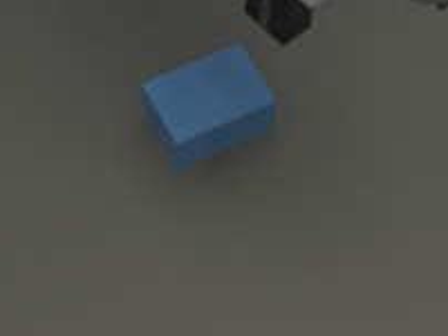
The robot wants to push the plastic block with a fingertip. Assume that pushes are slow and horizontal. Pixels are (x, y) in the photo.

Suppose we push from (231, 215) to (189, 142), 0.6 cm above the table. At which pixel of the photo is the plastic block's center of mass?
(208, 106)

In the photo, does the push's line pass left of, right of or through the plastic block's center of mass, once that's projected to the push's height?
Left of it

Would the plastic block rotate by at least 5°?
Yes
